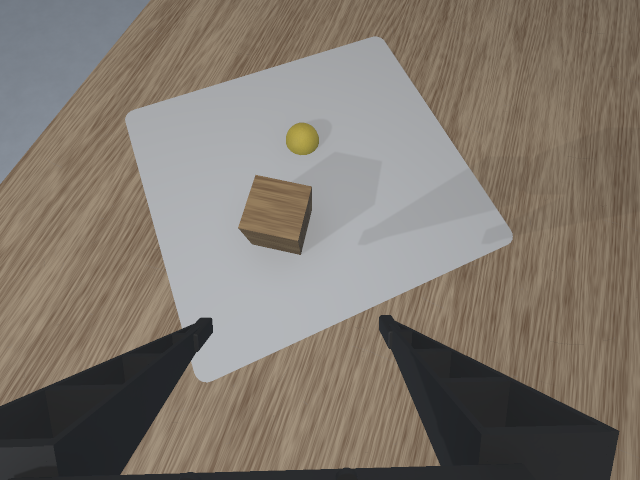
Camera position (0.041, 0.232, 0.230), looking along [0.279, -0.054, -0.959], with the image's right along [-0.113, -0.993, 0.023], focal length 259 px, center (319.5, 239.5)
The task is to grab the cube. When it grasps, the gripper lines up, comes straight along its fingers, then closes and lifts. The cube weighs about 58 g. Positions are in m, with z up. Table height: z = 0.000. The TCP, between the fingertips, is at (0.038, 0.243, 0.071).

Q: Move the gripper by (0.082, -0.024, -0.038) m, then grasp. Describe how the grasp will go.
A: A finger hits the cube on the way in.

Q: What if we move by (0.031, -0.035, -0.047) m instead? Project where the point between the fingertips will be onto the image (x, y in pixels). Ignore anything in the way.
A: (341, 276)

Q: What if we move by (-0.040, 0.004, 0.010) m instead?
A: (293, 409)

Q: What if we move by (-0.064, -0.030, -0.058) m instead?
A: (349, 408)

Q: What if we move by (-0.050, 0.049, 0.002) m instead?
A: (208, 437)
